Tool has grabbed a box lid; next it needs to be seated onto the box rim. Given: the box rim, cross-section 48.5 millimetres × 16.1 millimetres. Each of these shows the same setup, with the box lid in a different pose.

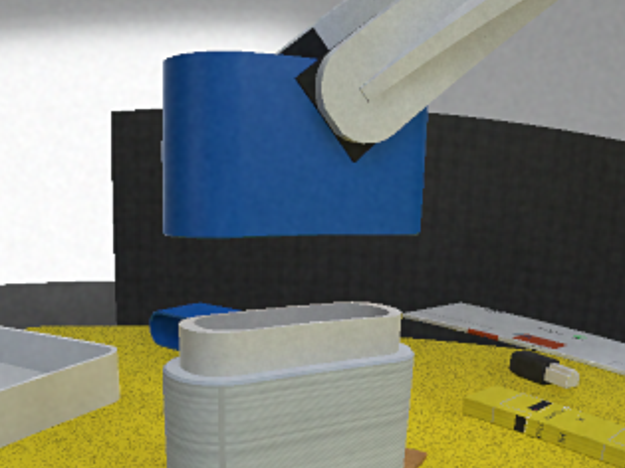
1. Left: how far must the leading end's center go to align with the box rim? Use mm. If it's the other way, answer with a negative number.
0.0

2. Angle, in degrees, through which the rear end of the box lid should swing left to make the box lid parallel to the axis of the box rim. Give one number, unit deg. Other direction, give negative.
0

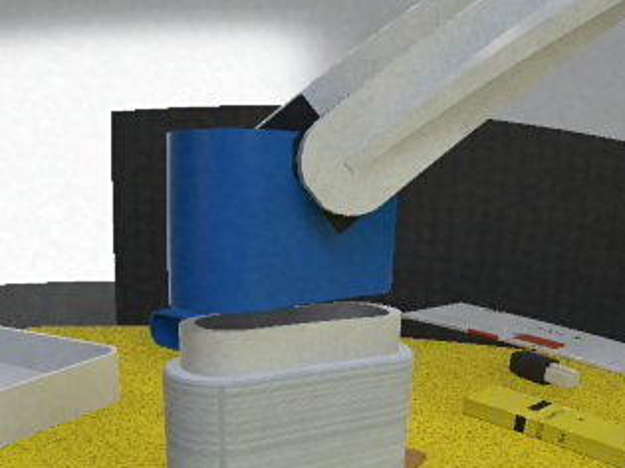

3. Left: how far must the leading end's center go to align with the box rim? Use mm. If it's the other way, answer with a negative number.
-1.7

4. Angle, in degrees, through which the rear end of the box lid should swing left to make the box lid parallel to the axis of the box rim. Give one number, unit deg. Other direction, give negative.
0

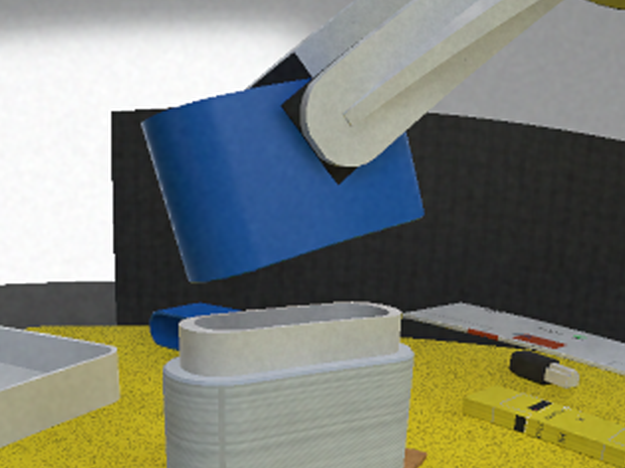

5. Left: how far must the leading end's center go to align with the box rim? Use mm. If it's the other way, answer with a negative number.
2.7

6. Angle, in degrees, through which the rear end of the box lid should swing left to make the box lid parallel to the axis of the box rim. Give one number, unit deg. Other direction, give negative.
-16

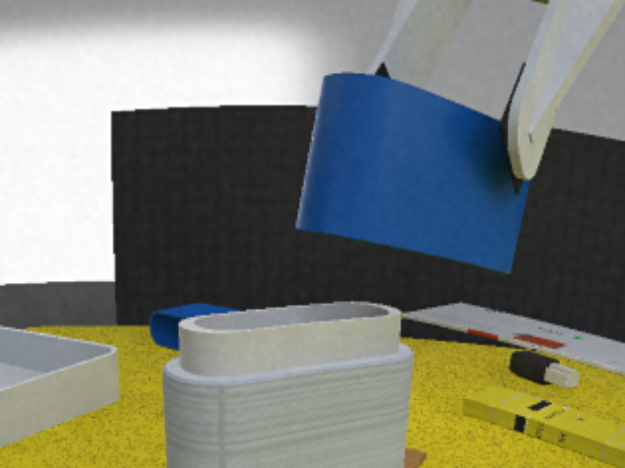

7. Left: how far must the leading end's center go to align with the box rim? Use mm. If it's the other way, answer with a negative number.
22.6

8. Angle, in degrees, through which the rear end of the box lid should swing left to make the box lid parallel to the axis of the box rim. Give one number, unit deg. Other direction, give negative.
8

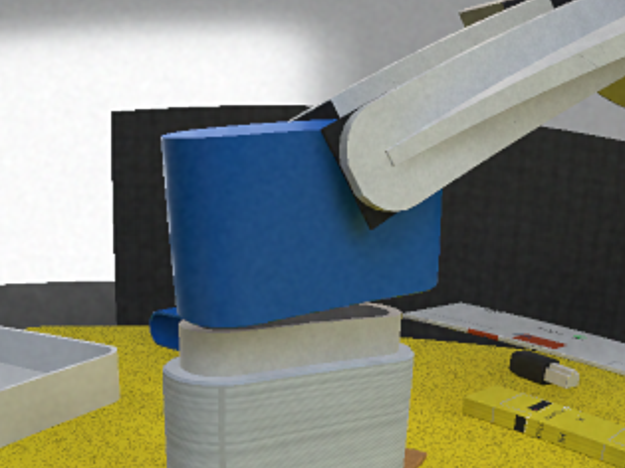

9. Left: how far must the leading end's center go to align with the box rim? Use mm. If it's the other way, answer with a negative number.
3.2

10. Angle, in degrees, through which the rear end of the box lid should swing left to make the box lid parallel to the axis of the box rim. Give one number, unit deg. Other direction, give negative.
-3

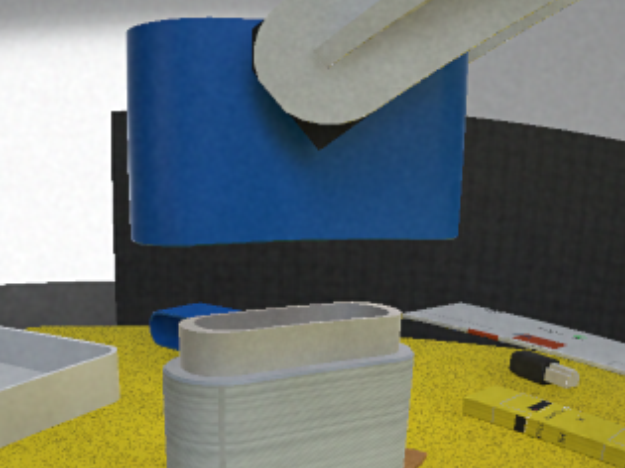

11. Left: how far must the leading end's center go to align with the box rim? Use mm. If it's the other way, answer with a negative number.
0.4

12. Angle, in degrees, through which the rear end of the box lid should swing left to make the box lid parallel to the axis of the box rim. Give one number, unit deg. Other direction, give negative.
-1

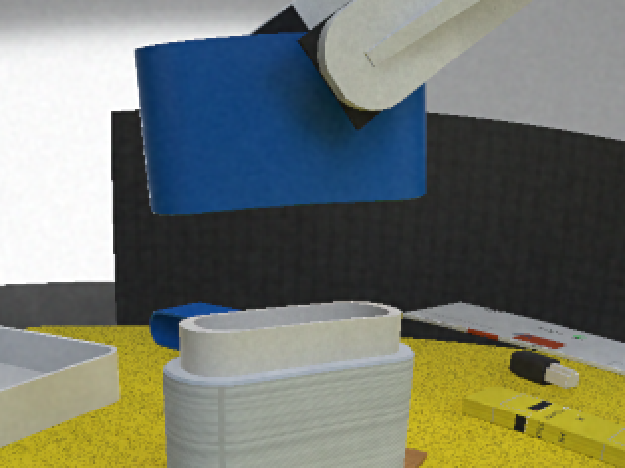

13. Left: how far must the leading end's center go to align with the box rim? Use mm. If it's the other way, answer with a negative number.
-2.2

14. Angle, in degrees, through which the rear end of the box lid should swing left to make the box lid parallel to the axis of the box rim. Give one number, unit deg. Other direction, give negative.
-4

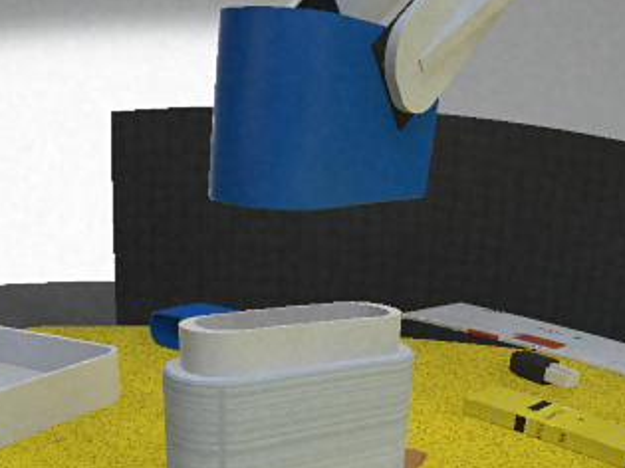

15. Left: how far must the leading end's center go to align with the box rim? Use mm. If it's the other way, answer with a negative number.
5.1

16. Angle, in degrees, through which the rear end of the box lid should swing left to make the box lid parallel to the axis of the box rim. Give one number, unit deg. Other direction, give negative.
3
